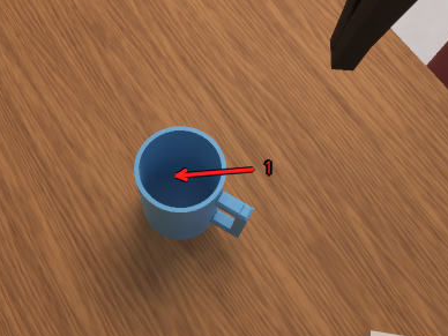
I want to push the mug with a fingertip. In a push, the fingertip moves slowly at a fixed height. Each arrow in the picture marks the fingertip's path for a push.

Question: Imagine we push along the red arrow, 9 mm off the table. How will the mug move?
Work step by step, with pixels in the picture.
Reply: The push goes from (252, 169) to (176, 175).
In the picture, it goes mostly left.
The center of mass is at (186, 193). Projected to the push's height, it's at (186, 203).
The push's line passes above the center of mass.
Pushing left, above the center of mass, turns it counterclockwise.
Answer: It slides, and turns counterclockwise by about 25° (seen from above).
